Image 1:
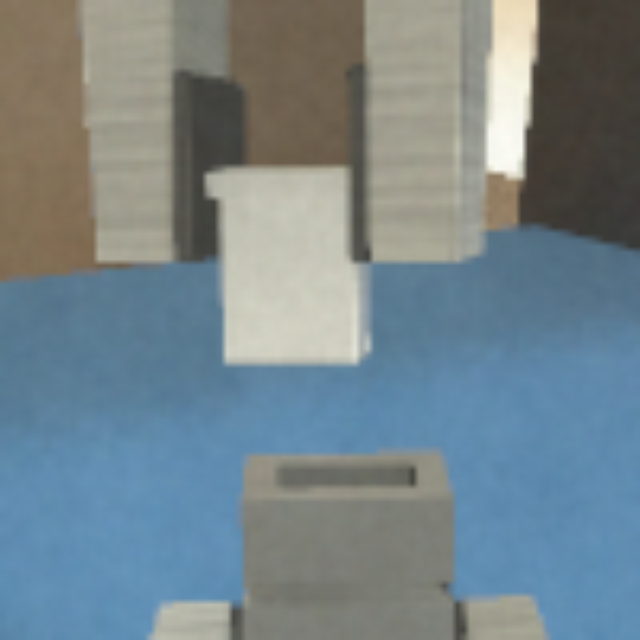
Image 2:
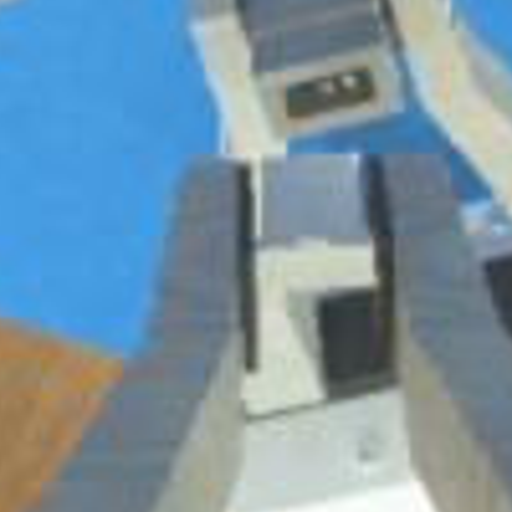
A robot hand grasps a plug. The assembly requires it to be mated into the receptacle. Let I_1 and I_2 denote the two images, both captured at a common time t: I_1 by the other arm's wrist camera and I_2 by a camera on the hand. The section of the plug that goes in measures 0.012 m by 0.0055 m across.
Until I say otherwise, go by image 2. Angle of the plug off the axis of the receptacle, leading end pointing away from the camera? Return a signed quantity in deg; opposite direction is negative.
4

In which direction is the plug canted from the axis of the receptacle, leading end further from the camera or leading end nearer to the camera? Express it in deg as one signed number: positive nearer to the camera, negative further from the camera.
-4

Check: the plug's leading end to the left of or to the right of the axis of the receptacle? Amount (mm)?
left, 4 mm

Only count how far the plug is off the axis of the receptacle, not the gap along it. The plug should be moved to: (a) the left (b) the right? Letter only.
b

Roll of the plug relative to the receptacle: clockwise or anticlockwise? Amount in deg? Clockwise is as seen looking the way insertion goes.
clockwise, 12°

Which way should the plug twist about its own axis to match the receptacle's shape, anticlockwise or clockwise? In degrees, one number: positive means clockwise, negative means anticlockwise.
-12

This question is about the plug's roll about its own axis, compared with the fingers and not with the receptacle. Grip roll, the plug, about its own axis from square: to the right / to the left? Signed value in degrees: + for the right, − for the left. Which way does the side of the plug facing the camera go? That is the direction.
-2

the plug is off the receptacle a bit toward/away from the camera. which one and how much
away, 2 mm

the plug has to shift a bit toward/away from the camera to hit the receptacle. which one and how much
toward, 2 mm

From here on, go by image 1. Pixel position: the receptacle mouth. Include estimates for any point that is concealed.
(345, 475)

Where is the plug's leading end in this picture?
(298, 359)

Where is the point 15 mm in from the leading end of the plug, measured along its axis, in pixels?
(290, 187)

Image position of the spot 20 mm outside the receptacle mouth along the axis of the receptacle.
(341, 254)

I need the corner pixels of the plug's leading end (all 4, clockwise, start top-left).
(223, 365), (239, 352), (371, 352), (359, 366)

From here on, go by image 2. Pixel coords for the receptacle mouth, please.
(328, 94)

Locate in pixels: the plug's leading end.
(309, 170)

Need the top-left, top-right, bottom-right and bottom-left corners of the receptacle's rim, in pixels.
(277, 88), (368, 65), (379, 99), (289, 122)

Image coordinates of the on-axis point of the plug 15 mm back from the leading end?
(314, 257)

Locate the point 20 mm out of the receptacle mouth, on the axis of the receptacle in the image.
(343, 205)

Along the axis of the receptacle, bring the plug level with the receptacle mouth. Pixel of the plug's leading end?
(303, 111)

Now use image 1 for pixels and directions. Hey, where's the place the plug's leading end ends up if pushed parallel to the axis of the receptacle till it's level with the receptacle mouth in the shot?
(300, 483)

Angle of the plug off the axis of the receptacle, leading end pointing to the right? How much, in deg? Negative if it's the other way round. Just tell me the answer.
1
